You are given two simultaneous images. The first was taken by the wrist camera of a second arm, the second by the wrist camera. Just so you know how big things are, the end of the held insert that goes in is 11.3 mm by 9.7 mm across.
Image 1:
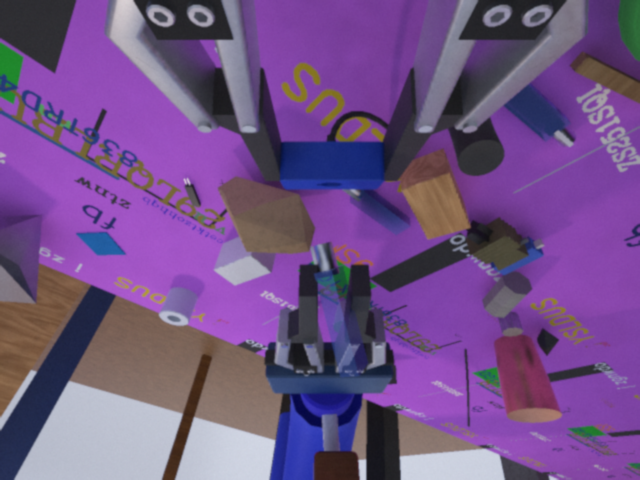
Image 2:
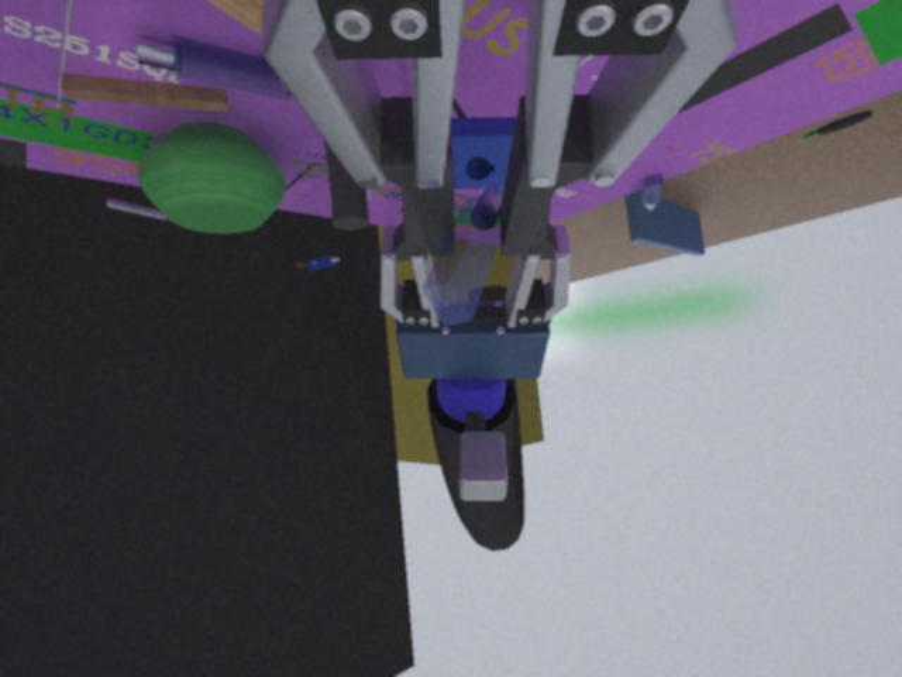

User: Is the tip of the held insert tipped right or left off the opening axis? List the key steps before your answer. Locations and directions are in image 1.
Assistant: Tip at (322, 243)
50 mm back along its center line: (347, 342)
If it were straight, that would be at (322, 345)
The difference has a component of 25.4 px right
At about 2.03 px/mm, that's 25.4 / 2.03 = 12.5 mm
Its rear end leans asin(12.5 / 50) = 14° that way, so its tip points left
Answer: Left
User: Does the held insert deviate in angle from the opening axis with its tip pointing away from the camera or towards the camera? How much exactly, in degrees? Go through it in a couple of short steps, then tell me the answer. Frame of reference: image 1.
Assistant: If it were straight, the held insert would be seen about 89° from end-on
It's seen about 89° from end-on
Its rear end leans 89 - 89 = 0°
Answer: 0°
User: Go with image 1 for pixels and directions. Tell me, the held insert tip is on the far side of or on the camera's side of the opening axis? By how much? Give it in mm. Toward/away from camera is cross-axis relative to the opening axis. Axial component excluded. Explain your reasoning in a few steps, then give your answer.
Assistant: Image 1: tip at (322, 243), opening at (331, 184)
Image 2: tip at (492, 196), opening at (478, 168)
Let g be the gap along the axis, d the offset away from image 1's camera, and s the offset to the right in image 1
s ≈ -4.5 mm
In image 1 it looks 29.0 mm out along the axis: 0.98 g + 0.19 d = 29.0
In image 2 it looks 10.4 mm out along the axis: 0.45 g - 0.89 d - 0.05 s = 10.4
Solving: g = 29.0 mm, d = 3.2 mm
Answer: Far side, 3.2 mm
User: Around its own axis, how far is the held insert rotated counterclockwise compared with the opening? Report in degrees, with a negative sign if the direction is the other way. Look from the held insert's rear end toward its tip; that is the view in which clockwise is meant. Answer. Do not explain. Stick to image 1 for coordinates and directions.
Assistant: 26
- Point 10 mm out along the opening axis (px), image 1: (331, 204)
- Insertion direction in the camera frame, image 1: [0.00, -1.00, 0.04]
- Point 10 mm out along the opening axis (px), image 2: (479, 180)
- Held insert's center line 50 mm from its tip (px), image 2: (459, 275)
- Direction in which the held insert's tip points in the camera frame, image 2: [0.26, -0.68, 0.68]
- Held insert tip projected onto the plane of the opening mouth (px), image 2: (489, 161)
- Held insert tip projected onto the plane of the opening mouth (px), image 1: (322, 185)
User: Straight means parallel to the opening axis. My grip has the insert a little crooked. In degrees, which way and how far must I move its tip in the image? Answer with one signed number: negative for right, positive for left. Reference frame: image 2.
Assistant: 14°
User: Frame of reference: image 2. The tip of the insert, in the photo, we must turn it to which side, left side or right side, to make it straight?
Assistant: left
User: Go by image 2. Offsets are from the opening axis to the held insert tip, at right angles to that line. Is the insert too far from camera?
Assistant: No
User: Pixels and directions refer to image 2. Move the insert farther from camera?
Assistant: Yes
